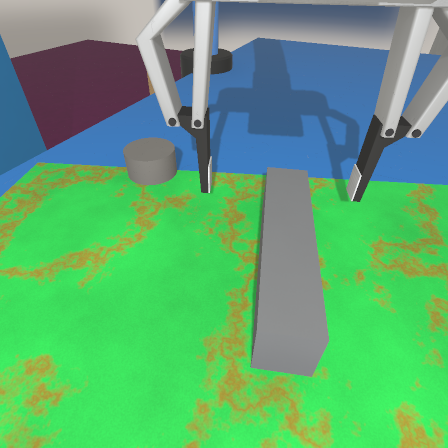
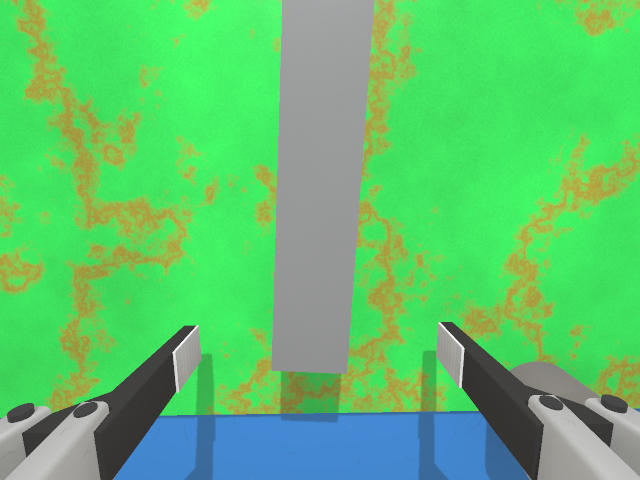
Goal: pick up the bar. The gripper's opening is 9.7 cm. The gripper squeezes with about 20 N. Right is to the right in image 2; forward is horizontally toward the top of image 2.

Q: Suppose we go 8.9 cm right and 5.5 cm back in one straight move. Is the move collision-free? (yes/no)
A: no
